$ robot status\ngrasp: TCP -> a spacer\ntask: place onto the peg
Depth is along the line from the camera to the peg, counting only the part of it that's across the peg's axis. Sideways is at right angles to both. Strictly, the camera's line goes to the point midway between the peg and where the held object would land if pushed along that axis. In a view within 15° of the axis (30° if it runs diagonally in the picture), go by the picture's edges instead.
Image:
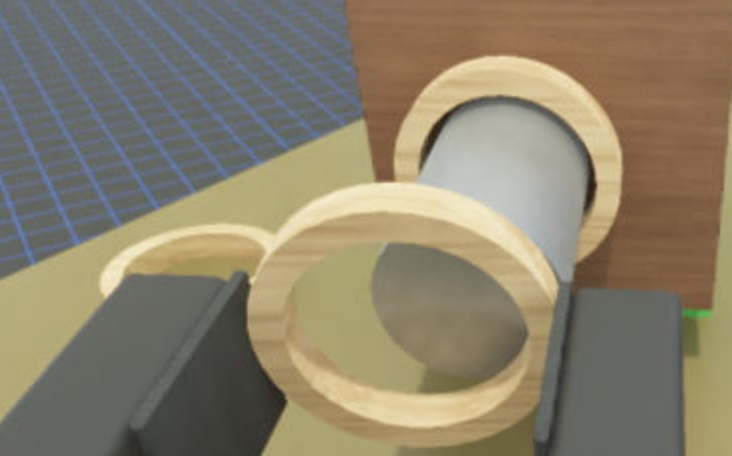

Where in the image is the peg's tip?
[469, 303]

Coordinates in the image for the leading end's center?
[415, 311]

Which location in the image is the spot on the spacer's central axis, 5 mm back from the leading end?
[410, 337]

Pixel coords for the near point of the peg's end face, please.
[499, 224]

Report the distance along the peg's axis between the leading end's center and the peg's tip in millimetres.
5 mm

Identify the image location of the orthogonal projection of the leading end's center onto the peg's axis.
[463, 324]

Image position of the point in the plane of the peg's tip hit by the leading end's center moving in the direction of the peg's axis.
[423, 290]

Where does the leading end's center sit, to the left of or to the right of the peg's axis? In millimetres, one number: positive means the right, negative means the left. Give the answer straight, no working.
-6

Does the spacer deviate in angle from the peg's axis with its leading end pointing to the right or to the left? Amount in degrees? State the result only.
6° left

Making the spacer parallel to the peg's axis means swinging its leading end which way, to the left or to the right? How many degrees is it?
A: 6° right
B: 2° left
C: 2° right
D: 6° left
A
